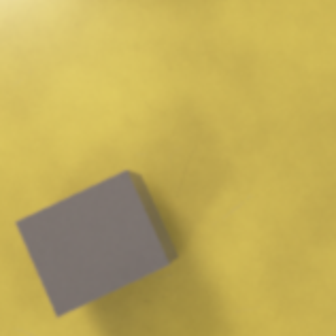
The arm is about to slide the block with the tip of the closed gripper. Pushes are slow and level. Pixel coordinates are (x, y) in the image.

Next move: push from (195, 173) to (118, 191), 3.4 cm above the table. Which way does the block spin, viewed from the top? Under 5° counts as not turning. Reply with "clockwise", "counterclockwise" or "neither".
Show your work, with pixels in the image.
In the image, it goes mostly left.
The center of mass is at (102, 240).
The push's line passes above the center of mass.
Pushing left, above the center of mass, turns it counterclockwise.
Answer: counterclockwise
